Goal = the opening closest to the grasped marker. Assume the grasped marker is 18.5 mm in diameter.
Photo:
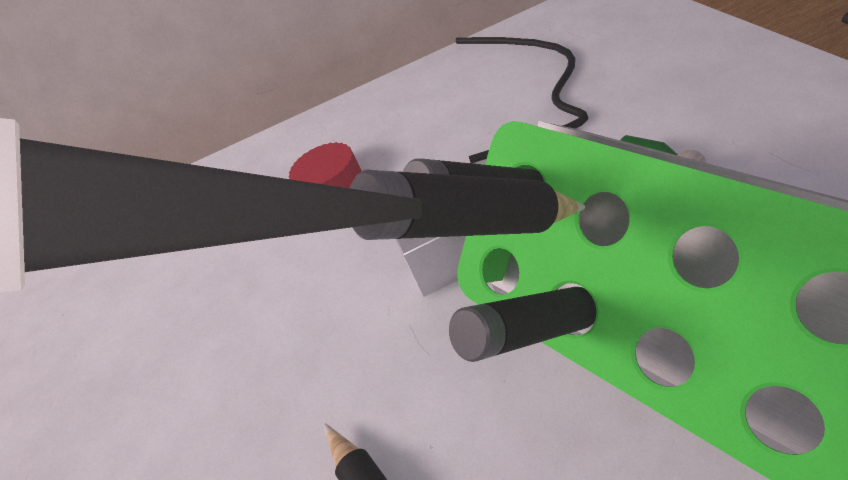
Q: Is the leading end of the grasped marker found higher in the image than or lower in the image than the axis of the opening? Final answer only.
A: higher

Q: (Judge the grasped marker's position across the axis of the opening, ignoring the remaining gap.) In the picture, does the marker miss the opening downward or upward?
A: It misses upward in the picture.

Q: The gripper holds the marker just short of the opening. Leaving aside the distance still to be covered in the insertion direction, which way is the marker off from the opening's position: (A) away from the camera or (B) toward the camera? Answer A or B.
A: A

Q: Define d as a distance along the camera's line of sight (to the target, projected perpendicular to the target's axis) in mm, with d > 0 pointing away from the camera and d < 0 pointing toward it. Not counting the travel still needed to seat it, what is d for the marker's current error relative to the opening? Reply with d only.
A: 1.1

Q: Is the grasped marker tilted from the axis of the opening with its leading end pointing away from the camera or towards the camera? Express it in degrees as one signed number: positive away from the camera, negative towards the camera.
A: -3

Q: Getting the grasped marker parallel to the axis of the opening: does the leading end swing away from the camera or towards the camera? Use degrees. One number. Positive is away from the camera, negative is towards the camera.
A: +3
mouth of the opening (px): (602, 219)
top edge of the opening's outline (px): (602, 191)
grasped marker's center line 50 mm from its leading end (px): (496, 206)
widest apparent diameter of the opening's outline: 55 px
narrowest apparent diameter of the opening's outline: 51 px
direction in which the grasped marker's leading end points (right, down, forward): [0.76, -0.03, 0.65]
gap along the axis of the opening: 13.3 mm
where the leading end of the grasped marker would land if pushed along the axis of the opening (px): (599, 207)
